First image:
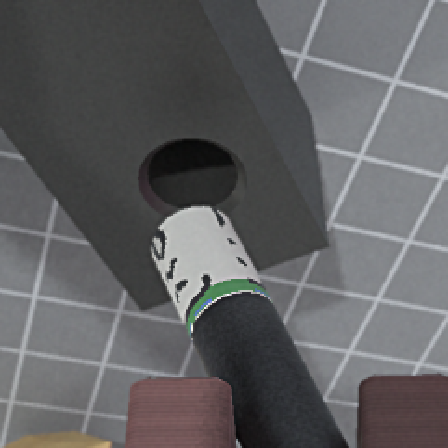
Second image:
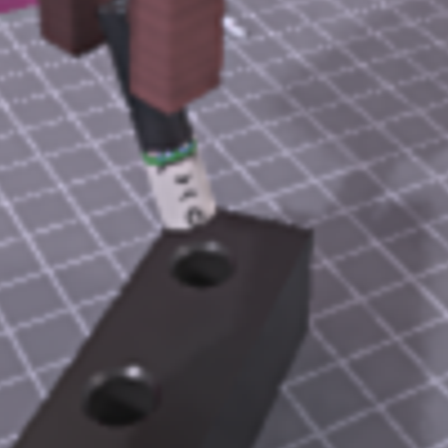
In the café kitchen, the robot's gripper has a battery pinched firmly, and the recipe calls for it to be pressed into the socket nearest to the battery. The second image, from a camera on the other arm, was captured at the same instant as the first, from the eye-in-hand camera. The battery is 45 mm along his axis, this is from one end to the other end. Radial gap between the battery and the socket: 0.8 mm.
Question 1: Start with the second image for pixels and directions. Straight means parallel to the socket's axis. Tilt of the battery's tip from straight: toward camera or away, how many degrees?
Toward, 11°
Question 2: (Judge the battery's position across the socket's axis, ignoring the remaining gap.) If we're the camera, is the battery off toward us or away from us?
toward us
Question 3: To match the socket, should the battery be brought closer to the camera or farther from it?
Farther
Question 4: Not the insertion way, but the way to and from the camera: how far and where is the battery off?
2.5 mm too close to the camera
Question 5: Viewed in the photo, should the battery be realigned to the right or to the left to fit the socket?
Right
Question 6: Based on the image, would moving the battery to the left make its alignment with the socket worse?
Yes
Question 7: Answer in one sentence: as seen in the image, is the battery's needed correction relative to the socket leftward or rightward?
Its needed correction is rightward.
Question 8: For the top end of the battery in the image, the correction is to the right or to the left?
right
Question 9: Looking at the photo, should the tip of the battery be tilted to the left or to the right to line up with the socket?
To the left.
